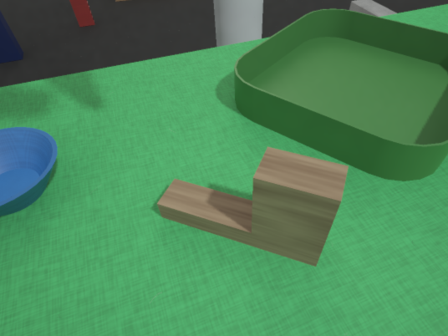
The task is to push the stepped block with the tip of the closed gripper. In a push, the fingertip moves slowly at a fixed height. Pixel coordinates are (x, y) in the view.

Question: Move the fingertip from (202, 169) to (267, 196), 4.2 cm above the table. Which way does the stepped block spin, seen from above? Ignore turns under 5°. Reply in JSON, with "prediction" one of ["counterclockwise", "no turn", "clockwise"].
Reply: {"prediction": "no turn"}
